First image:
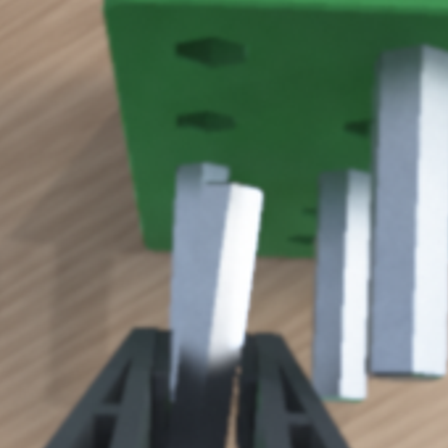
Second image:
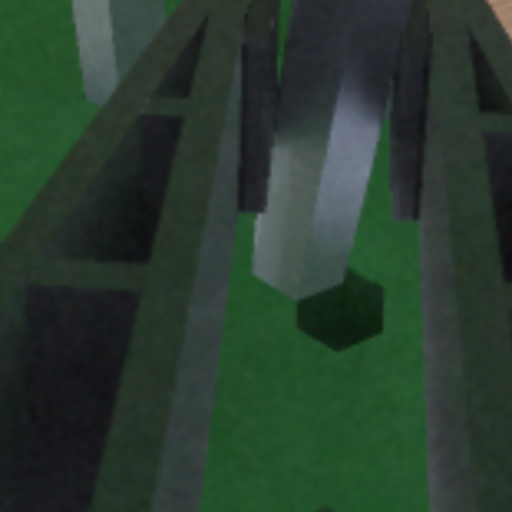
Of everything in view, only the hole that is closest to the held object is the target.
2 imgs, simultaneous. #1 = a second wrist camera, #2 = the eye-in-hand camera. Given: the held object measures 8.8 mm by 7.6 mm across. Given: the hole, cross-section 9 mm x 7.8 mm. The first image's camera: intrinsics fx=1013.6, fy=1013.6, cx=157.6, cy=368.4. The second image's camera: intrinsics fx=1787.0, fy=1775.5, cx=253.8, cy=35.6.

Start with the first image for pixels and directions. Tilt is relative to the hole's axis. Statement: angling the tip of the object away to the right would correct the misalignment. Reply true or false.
false
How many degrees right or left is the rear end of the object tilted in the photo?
5° left.
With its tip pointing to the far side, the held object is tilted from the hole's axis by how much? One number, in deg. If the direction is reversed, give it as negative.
0
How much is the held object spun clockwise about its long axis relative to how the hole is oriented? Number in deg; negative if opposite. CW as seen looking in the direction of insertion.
-1
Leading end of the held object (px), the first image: [231, 189]
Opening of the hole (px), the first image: [206, 122]
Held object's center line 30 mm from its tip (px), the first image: [200, 419]
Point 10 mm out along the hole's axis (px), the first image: [202, 197]
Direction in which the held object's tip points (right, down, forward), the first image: [0.14, -0.99, 0.08]
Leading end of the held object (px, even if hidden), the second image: [298, 258]
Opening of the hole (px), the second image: [339, 306]
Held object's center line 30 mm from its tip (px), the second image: [340, 45]
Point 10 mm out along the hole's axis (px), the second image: [343, 248]
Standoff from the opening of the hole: 8.9 mm
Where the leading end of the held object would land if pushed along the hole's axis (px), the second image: [297, 309]
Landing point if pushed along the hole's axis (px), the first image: [234, 122]
